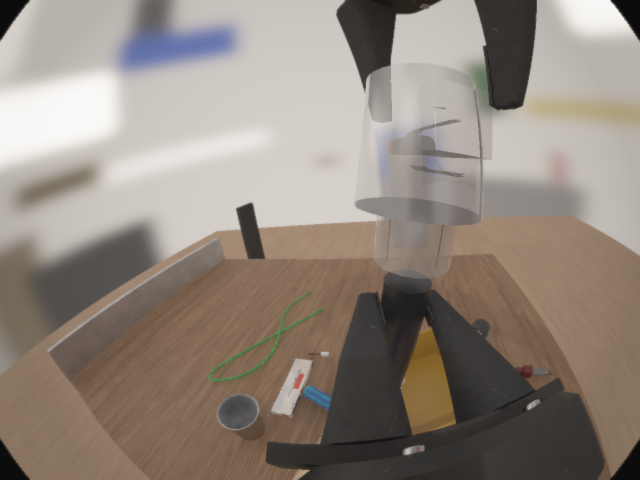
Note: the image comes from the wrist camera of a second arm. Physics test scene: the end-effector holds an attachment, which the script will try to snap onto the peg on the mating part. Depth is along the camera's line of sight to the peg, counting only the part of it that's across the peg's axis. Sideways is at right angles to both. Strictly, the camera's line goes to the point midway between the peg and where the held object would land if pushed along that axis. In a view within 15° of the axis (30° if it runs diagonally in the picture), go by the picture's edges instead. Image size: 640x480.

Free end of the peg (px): (408, 280)
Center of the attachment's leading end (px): (411, 260)
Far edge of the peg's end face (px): (410, 270)
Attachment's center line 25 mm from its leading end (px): (419, 195)
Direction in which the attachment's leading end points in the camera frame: [0.00, 0.95, 0.33]
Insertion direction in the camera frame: [0.00, 0.95, 0.33]
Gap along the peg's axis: 9 mm
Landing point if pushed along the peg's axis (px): (408, 280)

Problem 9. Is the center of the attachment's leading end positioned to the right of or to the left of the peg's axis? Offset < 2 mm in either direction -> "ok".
ok

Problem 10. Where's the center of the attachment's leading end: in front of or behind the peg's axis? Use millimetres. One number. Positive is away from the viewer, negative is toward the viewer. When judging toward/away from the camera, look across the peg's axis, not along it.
0
